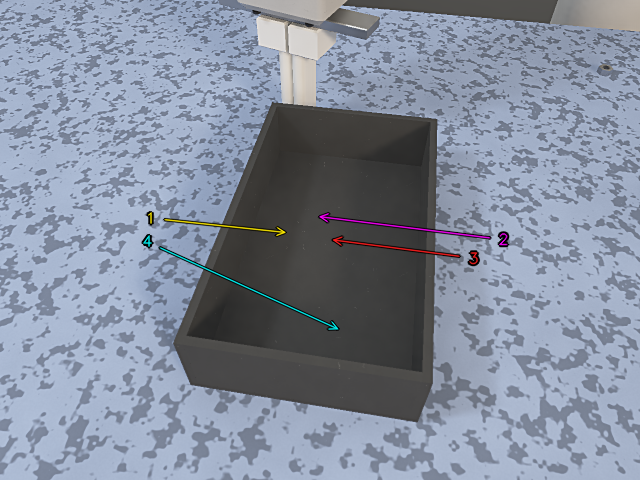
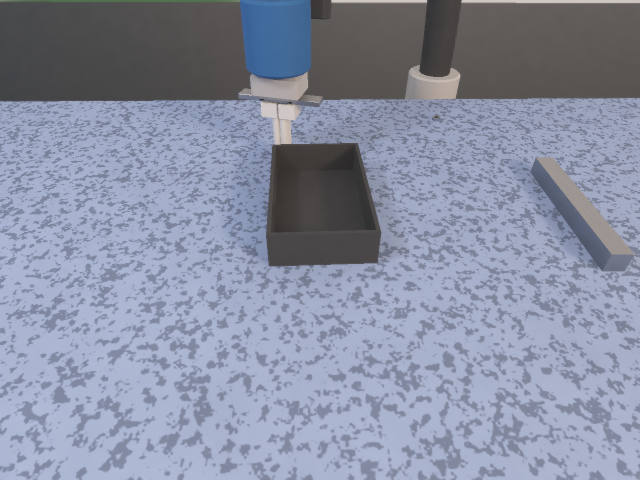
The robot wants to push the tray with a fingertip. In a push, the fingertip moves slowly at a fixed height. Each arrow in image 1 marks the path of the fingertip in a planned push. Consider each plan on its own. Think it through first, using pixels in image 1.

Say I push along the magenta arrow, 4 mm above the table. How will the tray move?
Center of mass: [331, 240]
Path: [489, 237] to [320, 216]
Looking along the push, its line passes 24 mm right of the center of mass.
Pushing on the right turns it counterclockwise.
Answer: It slides, and turns counterclockwise by about 25° (seen from above).

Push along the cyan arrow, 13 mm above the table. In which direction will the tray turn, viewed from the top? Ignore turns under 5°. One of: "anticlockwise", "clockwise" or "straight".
Center of mass: [331, 240]
Path: [160, 247] to [337, 328]
Looking along the push, its line passes 47 mm right of the center of mass.
Pushing on the right turns it counterclockwise.
Answer: anticlockwise
